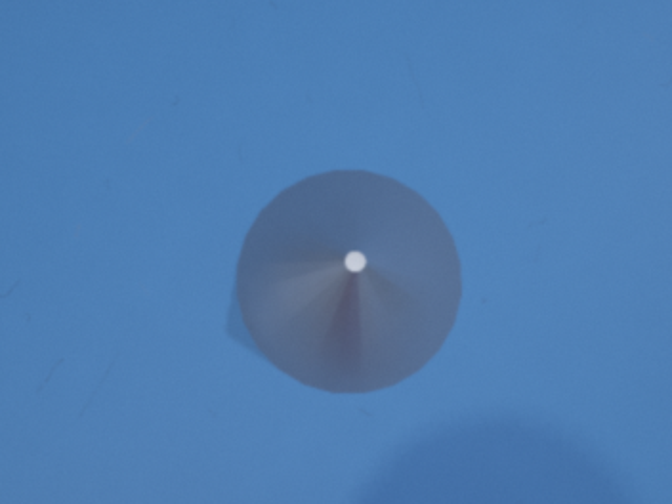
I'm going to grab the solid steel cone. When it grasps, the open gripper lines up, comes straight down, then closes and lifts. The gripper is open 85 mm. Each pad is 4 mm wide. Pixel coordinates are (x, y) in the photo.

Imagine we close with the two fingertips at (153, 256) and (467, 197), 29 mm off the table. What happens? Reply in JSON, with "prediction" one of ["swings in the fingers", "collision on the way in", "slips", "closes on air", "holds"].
{"prediction": "closes on air"}
